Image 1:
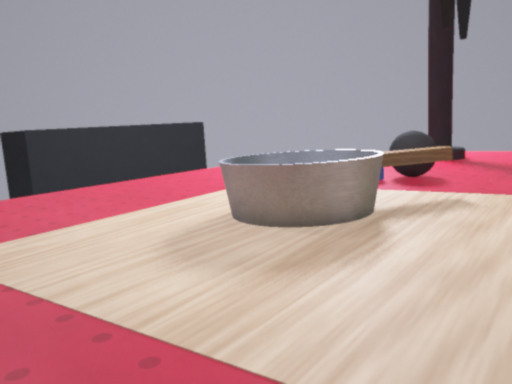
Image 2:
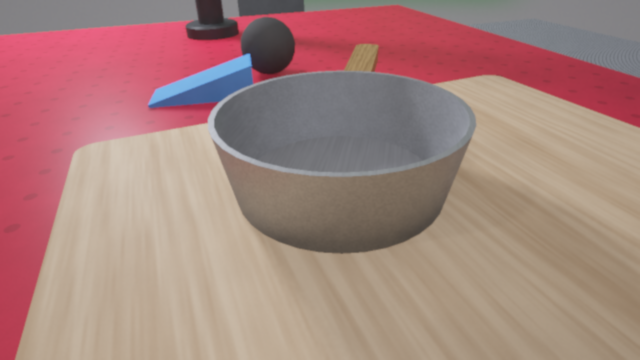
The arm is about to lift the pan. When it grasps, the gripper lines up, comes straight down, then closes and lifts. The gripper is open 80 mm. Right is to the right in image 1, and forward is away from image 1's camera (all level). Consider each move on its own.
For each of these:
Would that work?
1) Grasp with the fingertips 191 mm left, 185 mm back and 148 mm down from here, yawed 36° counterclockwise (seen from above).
No
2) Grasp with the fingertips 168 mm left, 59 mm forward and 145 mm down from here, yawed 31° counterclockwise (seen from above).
No
